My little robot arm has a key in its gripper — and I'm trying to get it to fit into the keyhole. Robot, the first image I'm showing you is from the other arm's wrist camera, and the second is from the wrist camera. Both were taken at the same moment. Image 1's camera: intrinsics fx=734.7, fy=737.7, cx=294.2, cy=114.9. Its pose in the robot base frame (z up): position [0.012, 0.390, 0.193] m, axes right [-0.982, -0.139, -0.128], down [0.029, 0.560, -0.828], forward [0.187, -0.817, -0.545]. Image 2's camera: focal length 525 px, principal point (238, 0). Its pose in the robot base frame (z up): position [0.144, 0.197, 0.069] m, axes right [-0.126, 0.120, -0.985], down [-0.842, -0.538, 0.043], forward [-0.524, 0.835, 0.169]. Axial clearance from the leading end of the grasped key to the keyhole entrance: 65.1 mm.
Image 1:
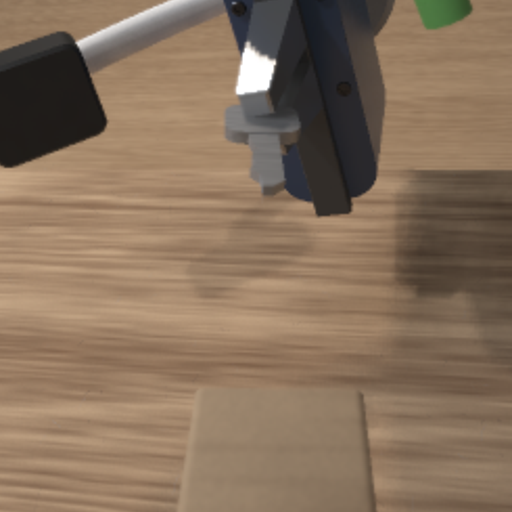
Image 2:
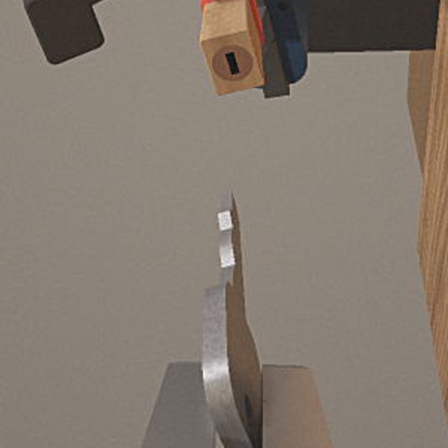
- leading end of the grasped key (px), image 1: (267, 190)
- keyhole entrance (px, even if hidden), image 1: (278, 433)
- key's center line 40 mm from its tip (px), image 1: (261, 122)
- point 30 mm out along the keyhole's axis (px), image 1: (281, 294)
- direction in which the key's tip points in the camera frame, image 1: [0.08, 0.36, -0.93]
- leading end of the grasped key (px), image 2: (227, 197)
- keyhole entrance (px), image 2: (232, 63)
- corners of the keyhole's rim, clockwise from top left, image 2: (224, 53), (233, 51), (240, 73), (231, 75)
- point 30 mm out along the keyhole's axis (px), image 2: (232, 116)
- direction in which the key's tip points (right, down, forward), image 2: [-0.05, -0.30, 0.95]
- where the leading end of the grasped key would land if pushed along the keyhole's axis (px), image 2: (229, 54)
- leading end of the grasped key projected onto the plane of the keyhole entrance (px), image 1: (253, 433)
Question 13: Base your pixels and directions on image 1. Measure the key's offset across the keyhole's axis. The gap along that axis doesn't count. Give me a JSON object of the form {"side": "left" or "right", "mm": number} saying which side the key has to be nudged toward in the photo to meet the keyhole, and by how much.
{"side": "right", "mm": 3.5}
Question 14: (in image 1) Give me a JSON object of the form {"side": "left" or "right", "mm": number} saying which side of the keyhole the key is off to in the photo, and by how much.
{"side": "left", "mm": 3.5}
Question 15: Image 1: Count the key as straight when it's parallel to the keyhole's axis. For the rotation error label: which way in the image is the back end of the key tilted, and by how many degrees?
Left, 4°
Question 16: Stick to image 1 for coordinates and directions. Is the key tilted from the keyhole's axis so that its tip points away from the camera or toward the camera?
toward
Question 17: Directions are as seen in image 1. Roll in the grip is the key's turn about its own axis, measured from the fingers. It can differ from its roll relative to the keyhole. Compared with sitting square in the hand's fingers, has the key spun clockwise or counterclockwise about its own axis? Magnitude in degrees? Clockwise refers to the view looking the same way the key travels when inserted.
counterclockwise, 18°
